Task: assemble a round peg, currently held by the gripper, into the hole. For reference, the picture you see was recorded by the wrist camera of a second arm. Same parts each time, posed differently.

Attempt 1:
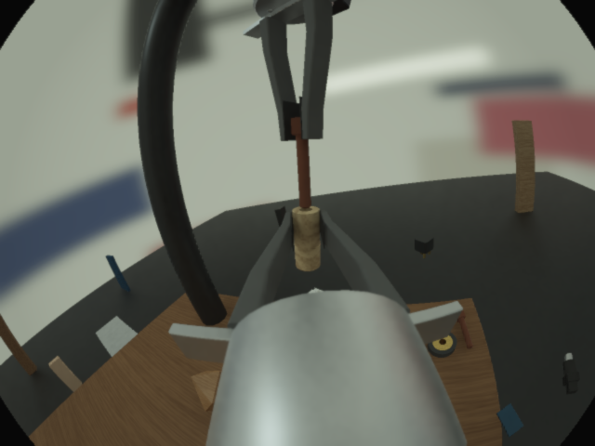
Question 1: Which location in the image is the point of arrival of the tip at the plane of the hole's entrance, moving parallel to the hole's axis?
[305, 209]

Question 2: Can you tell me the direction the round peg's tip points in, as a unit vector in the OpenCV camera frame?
[0.05, 0.94, 0.34]

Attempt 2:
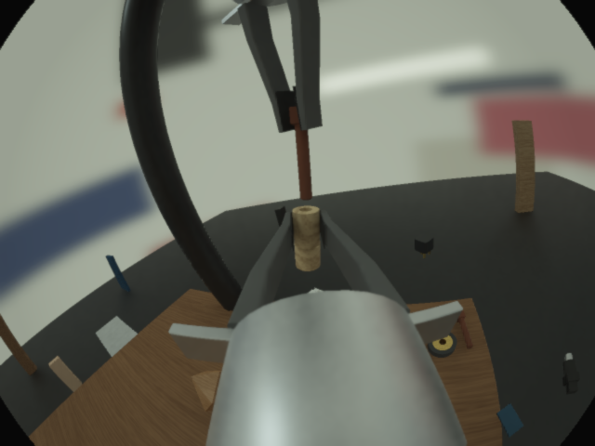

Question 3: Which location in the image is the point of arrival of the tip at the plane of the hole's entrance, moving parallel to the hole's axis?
[306, 210]

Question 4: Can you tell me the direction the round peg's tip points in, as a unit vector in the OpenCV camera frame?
[0.08, 0.93, 0.35]

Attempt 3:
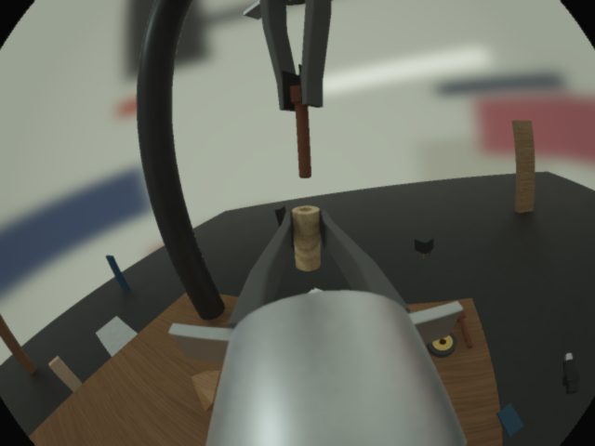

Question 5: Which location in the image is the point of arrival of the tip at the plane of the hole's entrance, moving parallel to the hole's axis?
[306, 210]

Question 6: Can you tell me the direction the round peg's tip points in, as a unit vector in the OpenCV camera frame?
[0.05, 0.94, 0.34]

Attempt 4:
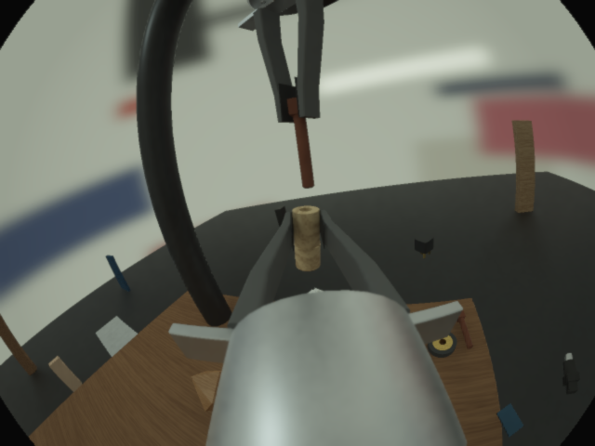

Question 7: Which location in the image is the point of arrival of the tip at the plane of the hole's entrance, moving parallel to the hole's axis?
[309, 209]

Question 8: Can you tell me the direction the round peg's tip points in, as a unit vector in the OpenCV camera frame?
[0.13, 0.95, 0.29]

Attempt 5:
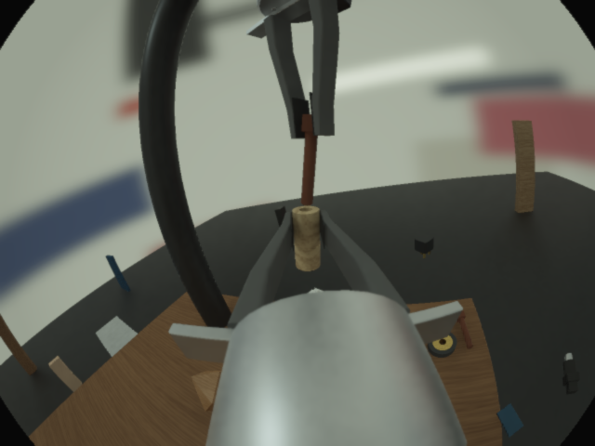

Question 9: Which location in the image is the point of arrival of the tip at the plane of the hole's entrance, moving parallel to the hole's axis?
[306, 209]

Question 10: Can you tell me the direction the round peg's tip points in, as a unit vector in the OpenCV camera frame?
[-0.05, 0.91, 0.42]

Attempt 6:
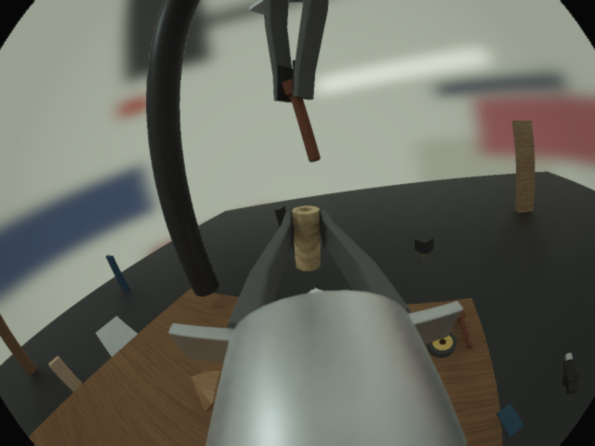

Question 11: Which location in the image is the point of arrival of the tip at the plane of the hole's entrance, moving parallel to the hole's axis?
[316, 208]

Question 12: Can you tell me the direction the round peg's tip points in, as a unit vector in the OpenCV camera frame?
[0.26, 0.95, 0.16]

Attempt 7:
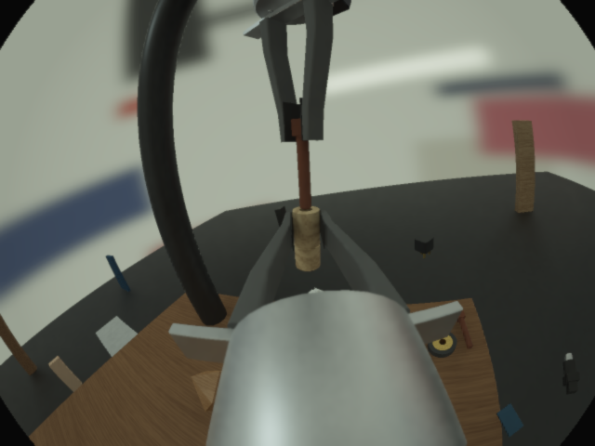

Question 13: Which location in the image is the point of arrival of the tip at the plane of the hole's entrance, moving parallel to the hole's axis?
[305, 209]

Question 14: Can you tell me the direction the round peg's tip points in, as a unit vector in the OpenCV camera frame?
[0.05, 0.94, 0.34]

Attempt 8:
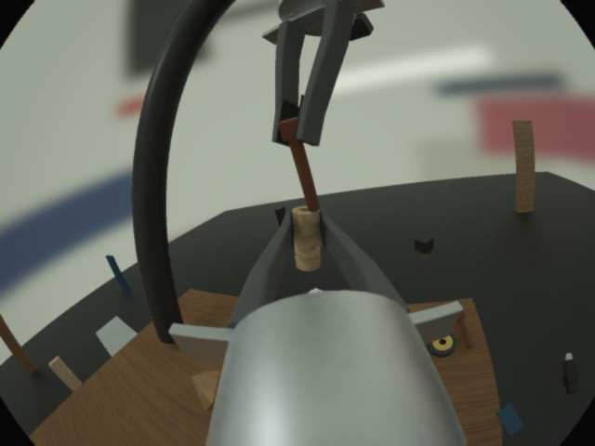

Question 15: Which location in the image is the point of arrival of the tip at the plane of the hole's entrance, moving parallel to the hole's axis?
[314, 211]

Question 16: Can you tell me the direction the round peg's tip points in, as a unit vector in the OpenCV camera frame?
[0.26, 0.81, 0.52]
